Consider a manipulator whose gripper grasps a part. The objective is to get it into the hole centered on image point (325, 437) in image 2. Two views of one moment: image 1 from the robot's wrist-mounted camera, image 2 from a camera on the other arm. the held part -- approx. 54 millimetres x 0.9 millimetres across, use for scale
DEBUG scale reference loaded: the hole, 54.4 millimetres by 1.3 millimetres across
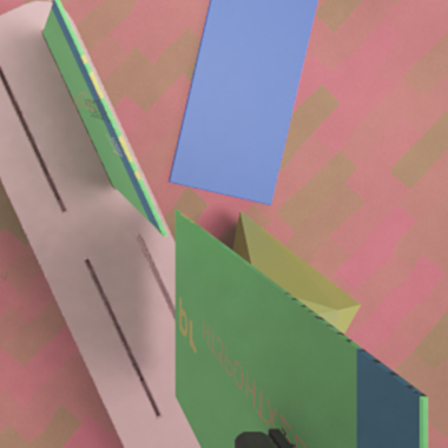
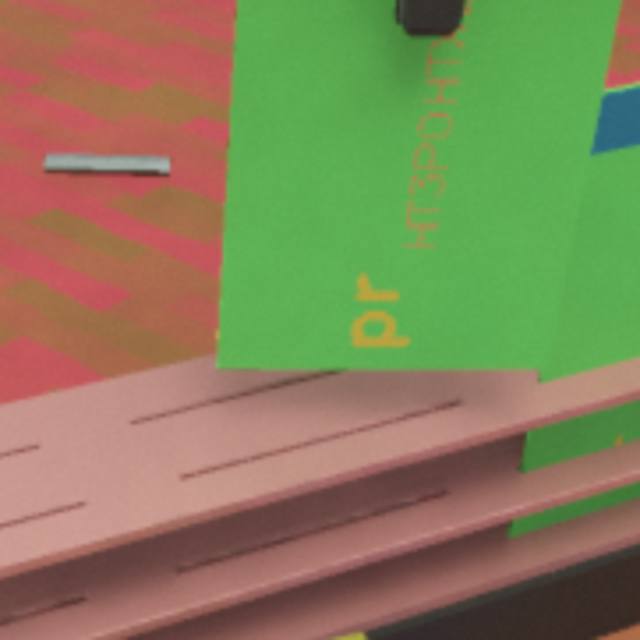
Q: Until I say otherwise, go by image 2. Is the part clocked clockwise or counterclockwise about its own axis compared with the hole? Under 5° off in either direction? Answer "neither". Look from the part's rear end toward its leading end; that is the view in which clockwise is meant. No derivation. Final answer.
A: clockwise

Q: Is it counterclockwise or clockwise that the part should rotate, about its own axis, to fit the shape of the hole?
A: counterclockwise

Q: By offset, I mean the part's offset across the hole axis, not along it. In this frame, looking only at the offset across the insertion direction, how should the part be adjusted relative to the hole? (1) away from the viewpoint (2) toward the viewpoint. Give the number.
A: 2

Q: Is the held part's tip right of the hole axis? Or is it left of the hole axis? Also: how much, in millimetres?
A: right, 8 mm

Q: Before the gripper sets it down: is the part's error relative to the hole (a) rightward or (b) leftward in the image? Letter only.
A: a
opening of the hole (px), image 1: x=174, y=314
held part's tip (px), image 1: x=176, y=302
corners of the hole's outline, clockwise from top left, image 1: x=138, y=239, x=141, y=237, x=211, y=389, x=207, y=391
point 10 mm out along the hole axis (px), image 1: x=185, y=330
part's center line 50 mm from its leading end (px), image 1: x=262, y=420
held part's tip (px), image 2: x=381, y=368
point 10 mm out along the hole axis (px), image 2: x=331, y=384
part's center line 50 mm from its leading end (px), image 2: x=421, y=64
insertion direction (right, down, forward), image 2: [-0.02, 0.78, 0.62]
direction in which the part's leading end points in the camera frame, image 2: [-0.02, 0.78, 0.62]
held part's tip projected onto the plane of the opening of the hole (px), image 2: x=374, y=426
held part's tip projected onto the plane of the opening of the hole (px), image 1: x=164, y=287

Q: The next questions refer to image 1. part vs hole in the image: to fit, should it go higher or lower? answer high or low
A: low

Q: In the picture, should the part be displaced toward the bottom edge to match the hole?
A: Yes

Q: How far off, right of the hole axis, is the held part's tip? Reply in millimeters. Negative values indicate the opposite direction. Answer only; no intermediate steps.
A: -3
